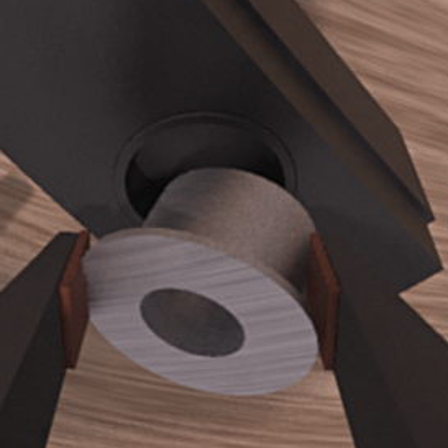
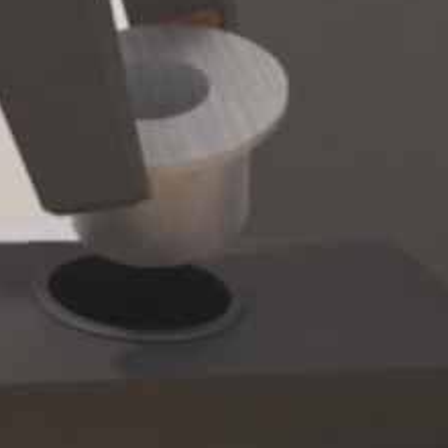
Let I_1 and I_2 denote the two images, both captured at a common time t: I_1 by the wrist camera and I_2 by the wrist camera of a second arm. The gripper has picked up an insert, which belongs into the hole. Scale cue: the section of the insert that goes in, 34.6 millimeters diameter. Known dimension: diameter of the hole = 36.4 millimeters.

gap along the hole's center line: 15 mm
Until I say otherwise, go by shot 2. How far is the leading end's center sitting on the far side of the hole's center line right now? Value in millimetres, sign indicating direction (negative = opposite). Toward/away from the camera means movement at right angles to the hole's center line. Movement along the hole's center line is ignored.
+6
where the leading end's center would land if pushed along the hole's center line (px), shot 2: (150,277)
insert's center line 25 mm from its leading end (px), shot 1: (195,316)
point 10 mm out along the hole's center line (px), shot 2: (143,241)
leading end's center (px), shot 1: (236,230)
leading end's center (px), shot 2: (157,208)
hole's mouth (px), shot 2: (138,288)
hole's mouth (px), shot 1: (204,186)
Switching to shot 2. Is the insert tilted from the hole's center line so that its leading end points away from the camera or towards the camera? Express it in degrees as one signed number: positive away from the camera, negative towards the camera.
+19
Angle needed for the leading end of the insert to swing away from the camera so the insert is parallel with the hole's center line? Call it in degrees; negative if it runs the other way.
-19
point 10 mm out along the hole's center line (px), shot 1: (205,216)
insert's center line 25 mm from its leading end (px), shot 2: (153,99)
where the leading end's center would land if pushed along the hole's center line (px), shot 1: (233,185)
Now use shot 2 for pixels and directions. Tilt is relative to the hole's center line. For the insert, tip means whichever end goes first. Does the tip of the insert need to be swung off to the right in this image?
No.
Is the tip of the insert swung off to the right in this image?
Yes.
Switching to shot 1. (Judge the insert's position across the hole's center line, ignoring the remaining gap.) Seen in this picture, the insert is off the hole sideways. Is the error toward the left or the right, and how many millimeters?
Toward the right, 6 mm
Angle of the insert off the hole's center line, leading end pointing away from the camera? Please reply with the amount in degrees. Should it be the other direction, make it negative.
0
